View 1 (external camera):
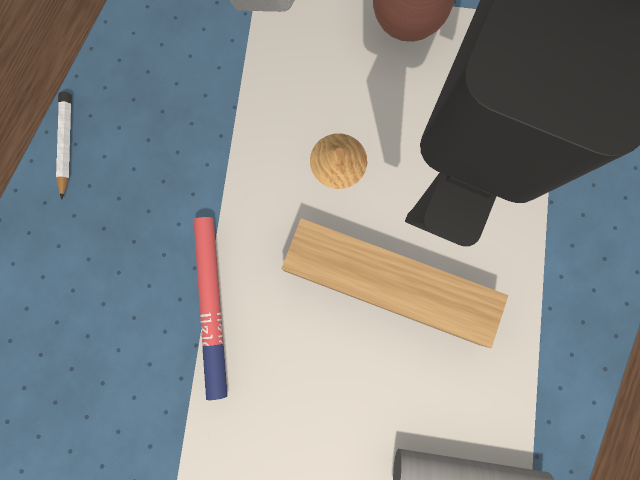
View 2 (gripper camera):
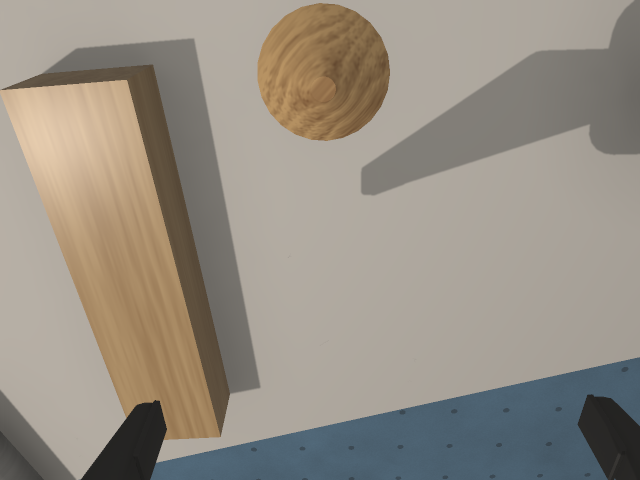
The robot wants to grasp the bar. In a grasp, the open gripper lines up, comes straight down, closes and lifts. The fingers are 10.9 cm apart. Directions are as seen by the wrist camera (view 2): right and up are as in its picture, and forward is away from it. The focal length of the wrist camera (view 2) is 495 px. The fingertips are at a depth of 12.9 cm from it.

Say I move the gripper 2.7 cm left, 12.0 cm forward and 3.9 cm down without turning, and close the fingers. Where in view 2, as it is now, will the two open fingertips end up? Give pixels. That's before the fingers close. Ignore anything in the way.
(185, 407) and (400, 405)

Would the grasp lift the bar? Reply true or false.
false
